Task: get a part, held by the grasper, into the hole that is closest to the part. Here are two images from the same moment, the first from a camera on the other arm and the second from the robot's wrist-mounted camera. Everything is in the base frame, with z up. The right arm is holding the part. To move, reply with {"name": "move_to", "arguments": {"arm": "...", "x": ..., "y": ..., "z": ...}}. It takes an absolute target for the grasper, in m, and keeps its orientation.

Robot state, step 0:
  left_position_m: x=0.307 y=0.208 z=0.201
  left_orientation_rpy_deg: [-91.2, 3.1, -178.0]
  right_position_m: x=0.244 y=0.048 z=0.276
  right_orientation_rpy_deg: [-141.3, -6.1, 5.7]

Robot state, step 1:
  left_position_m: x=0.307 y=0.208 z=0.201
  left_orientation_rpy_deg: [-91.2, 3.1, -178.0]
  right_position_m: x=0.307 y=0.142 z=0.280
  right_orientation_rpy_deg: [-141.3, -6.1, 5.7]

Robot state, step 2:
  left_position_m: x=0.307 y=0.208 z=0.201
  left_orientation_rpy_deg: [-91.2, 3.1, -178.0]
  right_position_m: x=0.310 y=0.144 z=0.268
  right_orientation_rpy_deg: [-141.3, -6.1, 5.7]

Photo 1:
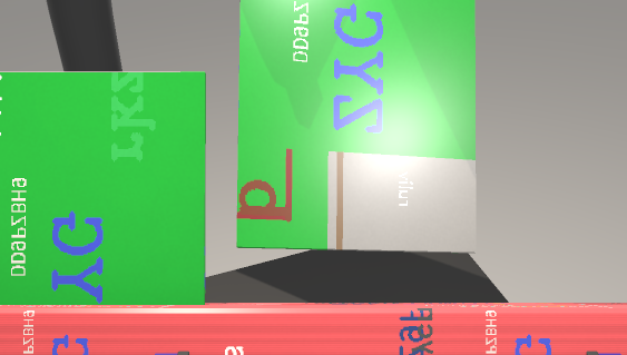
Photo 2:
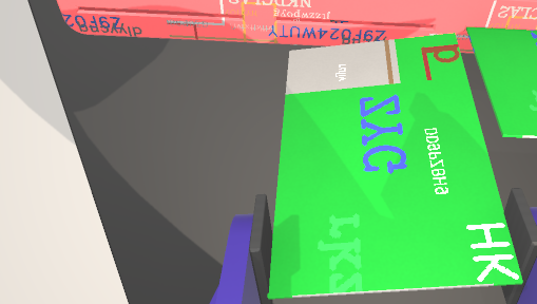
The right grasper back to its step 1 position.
{"name": "move_to", "arguments": {"arm": "right", "x": 0.307, "y": 0.142, "z": 0.280}}
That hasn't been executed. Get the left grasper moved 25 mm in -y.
{"name": "move_to", "arguments": {"arm": "left", "x": 0.307, "y": 0.183, "z": 0.201}}
